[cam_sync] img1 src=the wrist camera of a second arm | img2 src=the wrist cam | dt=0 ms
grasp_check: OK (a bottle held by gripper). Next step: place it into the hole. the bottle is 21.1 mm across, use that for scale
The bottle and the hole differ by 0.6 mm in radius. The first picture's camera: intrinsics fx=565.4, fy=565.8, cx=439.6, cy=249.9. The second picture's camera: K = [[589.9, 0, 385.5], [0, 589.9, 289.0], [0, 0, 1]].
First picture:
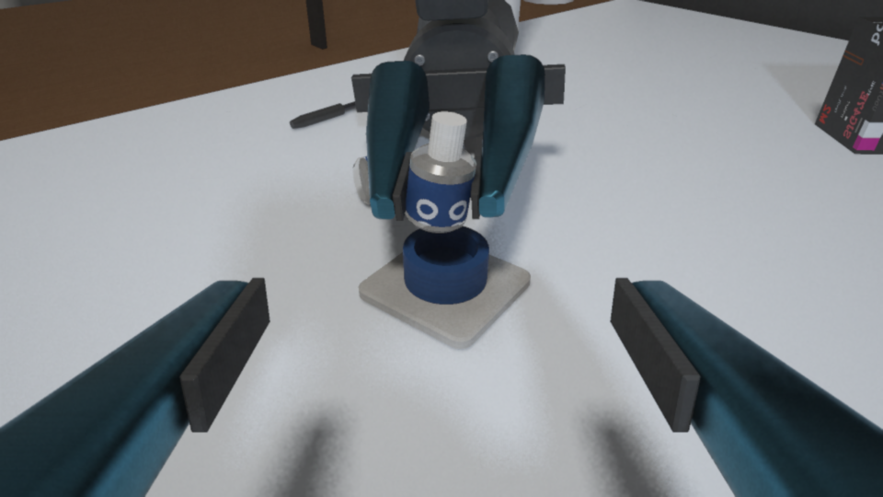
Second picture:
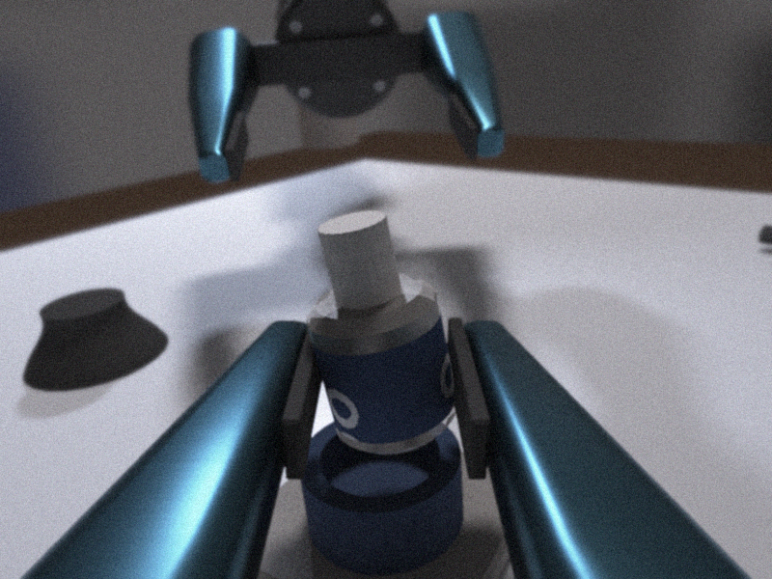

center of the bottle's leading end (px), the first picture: (435, 218)
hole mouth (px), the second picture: (379, 454)
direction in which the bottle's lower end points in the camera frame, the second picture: [0.20, 0.91, 0.37]

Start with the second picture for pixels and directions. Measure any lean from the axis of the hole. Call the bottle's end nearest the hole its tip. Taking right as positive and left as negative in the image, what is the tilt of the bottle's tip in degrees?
7°

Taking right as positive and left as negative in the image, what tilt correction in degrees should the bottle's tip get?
-7°
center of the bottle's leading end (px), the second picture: (398, 421)
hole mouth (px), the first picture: (446, 246)
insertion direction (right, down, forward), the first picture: [-0.01, 0.82, 0.58]

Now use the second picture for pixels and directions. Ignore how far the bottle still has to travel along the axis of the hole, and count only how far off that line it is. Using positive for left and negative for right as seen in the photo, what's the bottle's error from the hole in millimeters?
-3.9 mm

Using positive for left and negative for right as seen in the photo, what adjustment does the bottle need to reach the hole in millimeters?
+3.9 mm
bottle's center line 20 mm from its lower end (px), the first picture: (442, 166)
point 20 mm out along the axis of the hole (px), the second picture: (369, 358)
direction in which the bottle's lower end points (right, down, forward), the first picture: [-0.13, 0.81, 0.58]
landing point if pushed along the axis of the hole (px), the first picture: (435, 240)
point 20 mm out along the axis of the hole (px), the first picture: (446, 196)
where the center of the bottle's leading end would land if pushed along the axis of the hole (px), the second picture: (402, 464)
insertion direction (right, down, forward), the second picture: [0.08, 0.92, 0.37]
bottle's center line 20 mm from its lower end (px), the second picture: (374, 318)

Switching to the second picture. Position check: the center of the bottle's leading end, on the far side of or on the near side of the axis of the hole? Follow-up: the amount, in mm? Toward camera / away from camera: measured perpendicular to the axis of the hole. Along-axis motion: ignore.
3.6 mm to the near side

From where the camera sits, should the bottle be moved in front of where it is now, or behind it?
behind

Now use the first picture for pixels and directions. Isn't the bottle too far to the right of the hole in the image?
No

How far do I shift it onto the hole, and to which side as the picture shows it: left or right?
3.8 mm to the right
